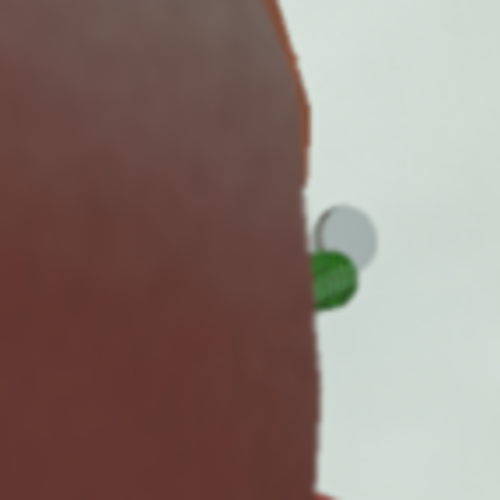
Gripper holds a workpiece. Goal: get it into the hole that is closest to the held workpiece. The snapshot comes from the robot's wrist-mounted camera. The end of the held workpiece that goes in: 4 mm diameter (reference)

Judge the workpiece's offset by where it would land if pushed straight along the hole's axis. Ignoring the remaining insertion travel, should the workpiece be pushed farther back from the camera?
No.
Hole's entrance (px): (344, 240)
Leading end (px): (331, 279)
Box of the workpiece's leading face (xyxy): [303, 248, 360, 310]
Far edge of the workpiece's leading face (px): (304, 288)
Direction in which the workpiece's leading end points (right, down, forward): [0.37, -0.04, 0.93]
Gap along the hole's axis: 1.7 mm
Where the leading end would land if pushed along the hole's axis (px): (341, 276)
